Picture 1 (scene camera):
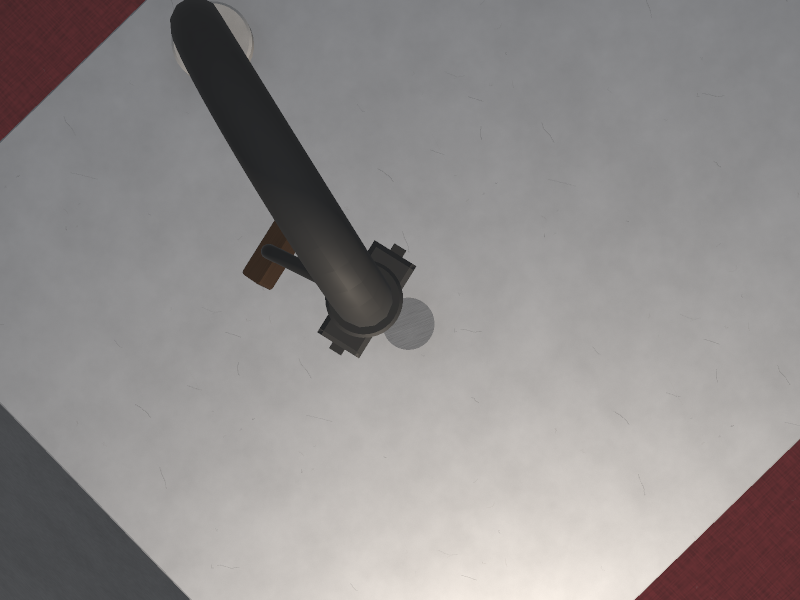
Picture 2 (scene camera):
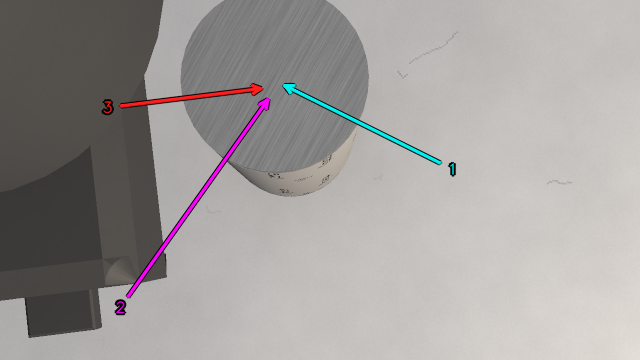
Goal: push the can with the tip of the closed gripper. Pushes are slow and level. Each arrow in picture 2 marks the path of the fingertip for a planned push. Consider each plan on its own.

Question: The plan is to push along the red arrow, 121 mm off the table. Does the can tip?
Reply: Yes.

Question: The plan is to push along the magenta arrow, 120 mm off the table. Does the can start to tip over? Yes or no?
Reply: Yes
